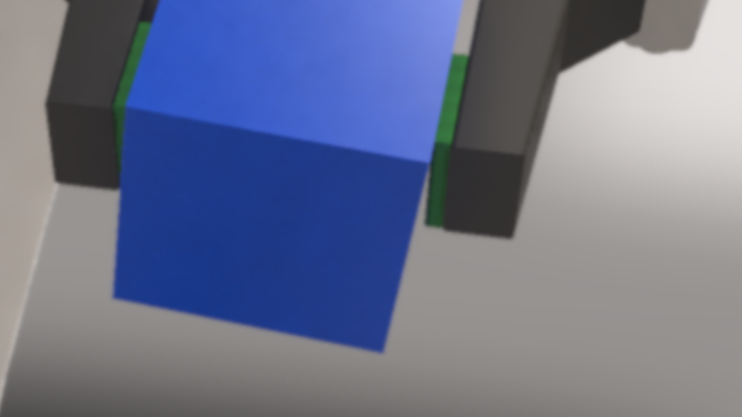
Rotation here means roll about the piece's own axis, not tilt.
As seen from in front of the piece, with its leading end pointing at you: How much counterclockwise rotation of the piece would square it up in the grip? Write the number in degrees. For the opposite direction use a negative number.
6
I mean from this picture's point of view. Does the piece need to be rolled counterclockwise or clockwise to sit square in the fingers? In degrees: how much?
6° counterclockwise
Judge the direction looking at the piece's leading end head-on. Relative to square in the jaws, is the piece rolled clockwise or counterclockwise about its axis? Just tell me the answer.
Clockwise
